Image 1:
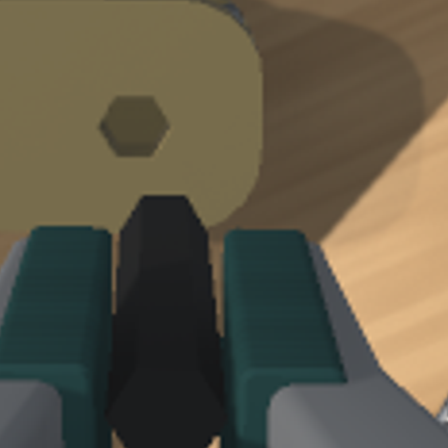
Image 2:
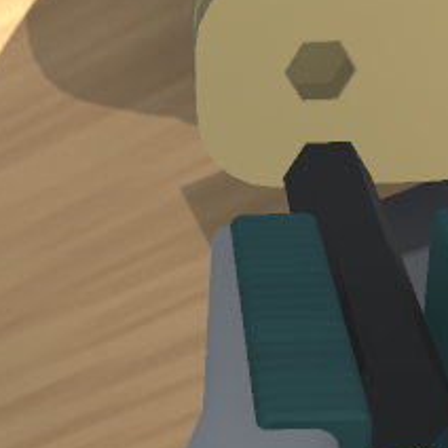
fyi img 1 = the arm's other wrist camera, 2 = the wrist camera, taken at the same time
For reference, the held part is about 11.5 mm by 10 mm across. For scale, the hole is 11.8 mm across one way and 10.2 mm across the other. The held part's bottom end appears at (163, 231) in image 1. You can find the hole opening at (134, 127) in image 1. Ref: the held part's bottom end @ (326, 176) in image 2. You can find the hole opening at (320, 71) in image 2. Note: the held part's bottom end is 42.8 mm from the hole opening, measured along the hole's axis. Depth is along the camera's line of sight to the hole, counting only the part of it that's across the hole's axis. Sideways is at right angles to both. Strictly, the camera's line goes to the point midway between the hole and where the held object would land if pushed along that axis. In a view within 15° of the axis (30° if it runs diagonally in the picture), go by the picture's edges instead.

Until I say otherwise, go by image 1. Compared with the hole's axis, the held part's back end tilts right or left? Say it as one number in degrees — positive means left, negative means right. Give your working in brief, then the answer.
Leading end at (163, 231)
30 mm back along its center line: (165, 331)
If it were straight, that would be at (161, 331)
The difference has a component of 3.7 px right
At about 9.36 px/mm, that's 3.7 / 9.36 = 0.4 mm
Its back end leans asin(0.4 / 30) = 1° that way, so its leading end points left
So: -1

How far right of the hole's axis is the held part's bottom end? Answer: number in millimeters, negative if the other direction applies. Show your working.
Leading end at (163, 231), hole at (134, 127)
Gap along the axis ≈ 42.8 mm
Pushed straight in, it lands at (165, 138)
Its miss has a component of 31.6 px right
Scale that way ≈ 6.11 px/mm
Offset = 31.6 / 6.11 = 5.2 mm
So: 5.2

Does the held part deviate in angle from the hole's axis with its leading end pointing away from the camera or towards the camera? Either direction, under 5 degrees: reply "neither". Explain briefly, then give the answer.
If it were straight, the held part would be seen about 21° from end-on
It's seen about 21° from end-on
Its back end leans 21 - 21 = 0°
So: neither

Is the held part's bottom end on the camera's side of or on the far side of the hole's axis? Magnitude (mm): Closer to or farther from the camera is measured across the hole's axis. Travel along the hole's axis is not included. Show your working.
Image 1: leading end at (163, 231), hole at (134, 127)
Image 2: leading end at (326, 176), hole at (320, 71)
Let g be the gap along the axis, d the offset away from image 1's camera, and s the offset to the right in image 1
s ≈ 5.2 mm
In image 1 it looks 13.2 mm out along the axis: 0.28 g + 0.96 d - 0.04 s = 13.2
In image 2 it looks 13.1 mm out along the axis: 0.38 g - 0.84 d - 0.38 s = 13.1
Solving: g = 42.9 mm, d = 1.5 mm
So: far side, 1.5 mm
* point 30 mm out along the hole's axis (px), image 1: (128, 186)
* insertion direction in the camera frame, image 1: [0.01, -0.23, 0.97]
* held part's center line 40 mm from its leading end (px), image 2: (380, 357)
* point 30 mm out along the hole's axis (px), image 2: (349, 147)
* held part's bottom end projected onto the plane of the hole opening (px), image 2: (290, 62)
